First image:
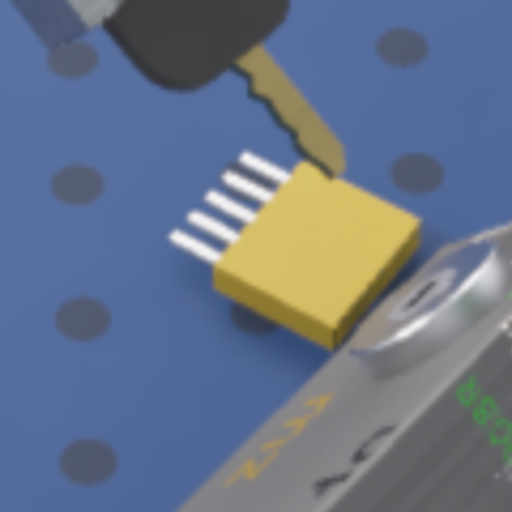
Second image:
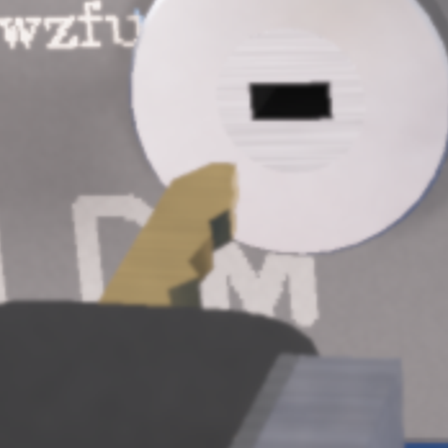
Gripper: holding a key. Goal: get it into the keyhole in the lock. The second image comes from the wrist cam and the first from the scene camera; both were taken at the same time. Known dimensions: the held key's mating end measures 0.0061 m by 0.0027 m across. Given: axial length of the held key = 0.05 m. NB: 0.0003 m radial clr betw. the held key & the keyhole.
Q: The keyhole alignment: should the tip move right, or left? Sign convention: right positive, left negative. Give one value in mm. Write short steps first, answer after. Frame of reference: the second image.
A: Tip at (225, 178), keyhole at (290, 101)
Gap along the axis ≈ 21.3 mm
Pushed straight in, it lands at (280, 101)
Its miss has a component of 10.4 px left
Scale that way ≈ 12.31 px/mm
Offset = 10.4 / 12.31 = 0.8 mm
Final answer: +0.8

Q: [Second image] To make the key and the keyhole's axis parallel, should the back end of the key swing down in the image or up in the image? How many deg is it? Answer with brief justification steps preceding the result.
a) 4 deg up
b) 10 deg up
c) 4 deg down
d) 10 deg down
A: Tip at (225, 178)
30 mm back along its center line: (104, 391)
If it were straight, that would be at (126, 319)
The difference has a component of 75.6 px down in the image
At about 14.9 px/mm, that's 75.6 / 14.9 = 5.1 mm
Its back end leans asin(5.1 / 30) = 10° that way, so its tip points up in the image
Final answer: b
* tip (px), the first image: (337, 175)
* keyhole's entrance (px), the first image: (421, 295)
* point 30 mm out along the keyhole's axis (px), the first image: (298, 131)
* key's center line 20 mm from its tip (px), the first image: (250, 68)
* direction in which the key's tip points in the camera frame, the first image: [0.62, 0.77, -0.11]
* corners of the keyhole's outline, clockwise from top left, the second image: (248, 82), (330, 81), (333, 119), (251, 121)
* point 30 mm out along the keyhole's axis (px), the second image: (212, 215)
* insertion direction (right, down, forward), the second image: [0.05, -0.31, 0.95]
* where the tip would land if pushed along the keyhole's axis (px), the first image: (425, 291)

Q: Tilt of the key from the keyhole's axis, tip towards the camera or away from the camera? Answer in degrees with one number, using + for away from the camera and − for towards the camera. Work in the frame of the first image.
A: -10
